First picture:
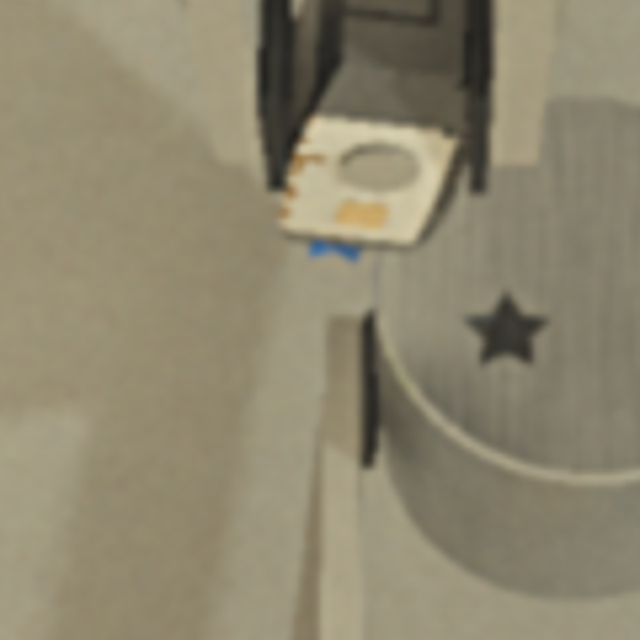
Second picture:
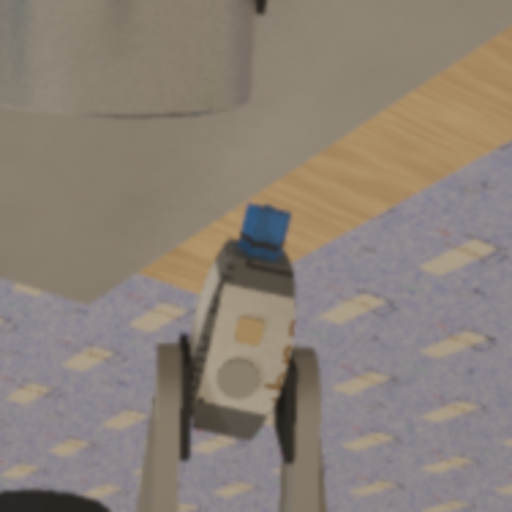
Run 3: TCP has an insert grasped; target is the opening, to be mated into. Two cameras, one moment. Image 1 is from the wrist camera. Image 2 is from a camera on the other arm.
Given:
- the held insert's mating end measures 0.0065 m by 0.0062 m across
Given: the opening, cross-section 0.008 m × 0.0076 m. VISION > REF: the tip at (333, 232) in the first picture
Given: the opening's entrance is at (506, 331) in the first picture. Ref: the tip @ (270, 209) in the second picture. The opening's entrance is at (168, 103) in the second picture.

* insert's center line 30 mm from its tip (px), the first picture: (398, 34)
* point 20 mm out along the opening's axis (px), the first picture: (515, 225)
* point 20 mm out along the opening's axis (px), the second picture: (164, 243)
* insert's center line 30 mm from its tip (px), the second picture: (223, 404)
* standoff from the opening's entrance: 15 mm
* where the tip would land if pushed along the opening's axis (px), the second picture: (274, 104)
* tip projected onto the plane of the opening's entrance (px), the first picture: (339, 311)
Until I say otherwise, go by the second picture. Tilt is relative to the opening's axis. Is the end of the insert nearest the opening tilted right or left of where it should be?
right
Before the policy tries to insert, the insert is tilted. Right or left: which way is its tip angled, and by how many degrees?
Right, 11 degrees
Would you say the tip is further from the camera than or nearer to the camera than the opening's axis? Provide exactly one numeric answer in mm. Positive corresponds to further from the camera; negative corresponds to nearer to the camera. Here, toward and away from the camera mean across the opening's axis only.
3
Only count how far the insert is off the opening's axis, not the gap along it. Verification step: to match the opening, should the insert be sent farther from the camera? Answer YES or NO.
NO
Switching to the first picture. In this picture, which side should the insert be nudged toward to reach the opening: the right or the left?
It should be nudged toward the right.
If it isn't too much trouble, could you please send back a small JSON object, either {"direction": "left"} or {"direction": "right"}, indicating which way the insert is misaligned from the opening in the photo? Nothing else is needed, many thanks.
{"direction": "left"}
